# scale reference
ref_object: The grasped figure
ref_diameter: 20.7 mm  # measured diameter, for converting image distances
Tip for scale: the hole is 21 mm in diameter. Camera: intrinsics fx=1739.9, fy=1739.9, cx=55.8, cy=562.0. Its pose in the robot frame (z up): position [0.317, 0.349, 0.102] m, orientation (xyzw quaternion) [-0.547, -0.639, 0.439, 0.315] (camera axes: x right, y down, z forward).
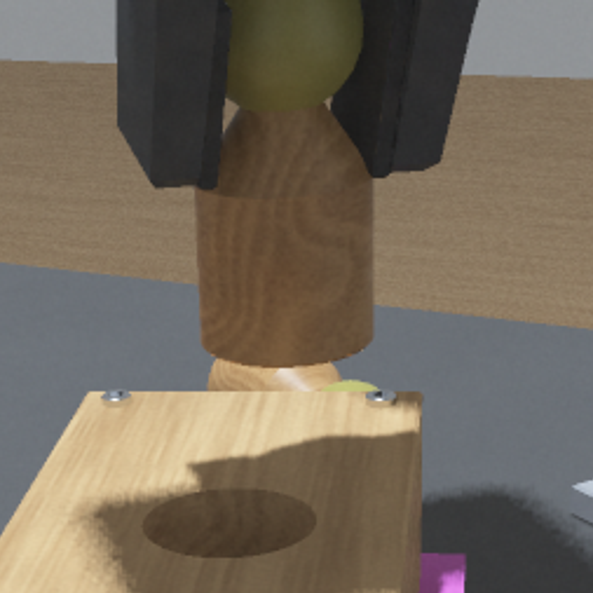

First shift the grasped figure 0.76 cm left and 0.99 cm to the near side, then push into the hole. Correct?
Yes. It's already straight, so go ahead.

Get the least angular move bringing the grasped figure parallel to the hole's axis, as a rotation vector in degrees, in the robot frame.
[0, 0, 0]

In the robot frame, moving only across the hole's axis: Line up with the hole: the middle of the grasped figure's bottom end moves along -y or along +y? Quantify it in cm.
-y, 0.65 cm

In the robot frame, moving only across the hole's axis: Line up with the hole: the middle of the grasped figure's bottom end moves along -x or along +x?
+x

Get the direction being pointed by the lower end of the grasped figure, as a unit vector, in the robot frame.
[0.00, 0.00, -1.00]
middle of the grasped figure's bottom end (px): [287, 341]
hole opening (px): [229, 521]
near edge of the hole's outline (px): [228, 558]
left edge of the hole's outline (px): [142, 524]
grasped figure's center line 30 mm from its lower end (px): [281, 88]
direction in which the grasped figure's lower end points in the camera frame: [0.08, 0.91, 0.42]
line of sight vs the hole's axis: 66.4°
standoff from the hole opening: 1.92 cm
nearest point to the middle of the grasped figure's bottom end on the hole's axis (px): [223, 370]
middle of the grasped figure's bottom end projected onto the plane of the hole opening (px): [290, 488]
